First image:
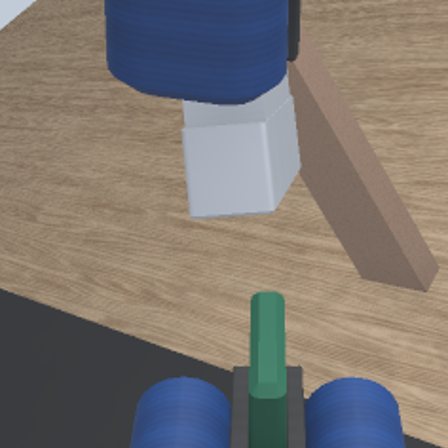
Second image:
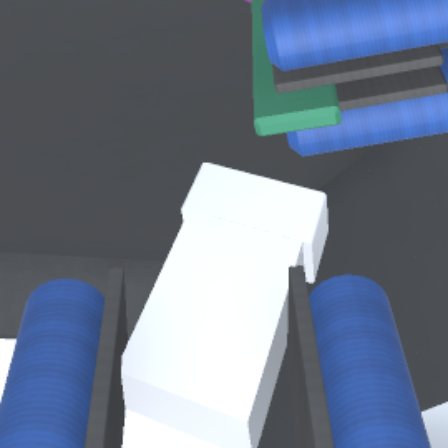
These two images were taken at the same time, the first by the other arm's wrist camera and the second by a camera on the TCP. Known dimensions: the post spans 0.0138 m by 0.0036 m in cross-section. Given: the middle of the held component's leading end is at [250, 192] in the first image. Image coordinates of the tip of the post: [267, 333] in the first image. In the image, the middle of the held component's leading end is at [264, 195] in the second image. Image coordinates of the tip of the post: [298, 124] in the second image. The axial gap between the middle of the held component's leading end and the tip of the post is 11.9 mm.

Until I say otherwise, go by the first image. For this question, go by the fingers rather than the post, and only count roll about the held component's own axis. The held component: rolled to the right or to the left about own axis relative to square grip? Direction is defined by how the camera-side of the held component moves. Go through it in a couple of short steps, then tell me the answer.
Across its leading end, its midline runs from [211, 195] to [290, 189]
Square in the fingers, that would run from [213, 194] to [289, 190]
So it's rolled about 6° to the right
=> Right
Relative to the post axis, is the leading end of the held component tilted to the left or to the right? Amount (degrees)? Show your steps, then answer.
Leading end at [250, 192]
10 mm back along its center line: [239, 93]
If it were straight, that would be at [250, 104]
The difference has a component of 10.7 px to the left
At about 9.76 px/mm, that's 10.7 / 9.76 = 1.1 mm
Its back end leans asin(1.1 / 10) = 6° that way, so its leading end points to the right
=> Right, 6 deg
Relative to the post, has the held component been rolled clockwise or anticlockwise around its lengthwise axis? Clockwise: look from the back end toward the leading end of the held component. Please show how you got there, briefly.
Across its leading end, its midline runs from [211, 195] to [290, 189]
Matched to the post, that would run from [210, 196] to [290, 187]
So it's rolled about 9° clockwise
=> Clockwise
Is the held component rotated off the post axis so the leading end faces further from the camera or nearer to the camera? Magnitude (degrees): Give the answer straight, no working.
Nearer, 21 deg
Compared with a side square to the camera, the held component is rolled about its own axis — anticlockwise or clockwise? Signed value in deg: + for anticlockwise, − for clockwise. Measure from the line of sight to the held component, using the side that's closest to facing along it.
-13
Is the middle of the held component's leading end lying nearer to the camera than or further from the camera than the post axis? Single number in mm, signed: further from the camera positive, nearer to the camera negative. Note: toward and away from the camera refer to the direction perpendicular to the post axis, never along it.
6.0
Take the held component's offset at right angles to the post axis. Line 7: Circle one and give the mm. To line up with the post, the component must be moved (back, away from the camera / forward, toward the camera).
Forward, toward the camera, 6.0 mm
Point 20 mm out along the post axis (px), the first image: [267, 154]
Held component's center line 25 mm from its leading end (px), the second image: [199, 370]
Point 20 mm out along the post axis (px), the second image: [308, 222]
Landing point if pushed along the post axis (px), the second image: [262, 139]
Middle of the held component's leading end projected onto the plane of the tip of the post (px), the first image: [251, 291]
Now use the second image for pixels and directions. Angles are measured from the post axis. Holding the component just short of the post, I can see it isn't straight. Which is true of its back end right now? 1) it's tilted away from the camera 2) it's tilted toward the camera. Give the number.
1
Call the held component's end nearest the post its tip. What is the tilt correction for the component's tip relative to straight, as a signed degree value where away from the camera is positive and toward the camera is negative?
+10°
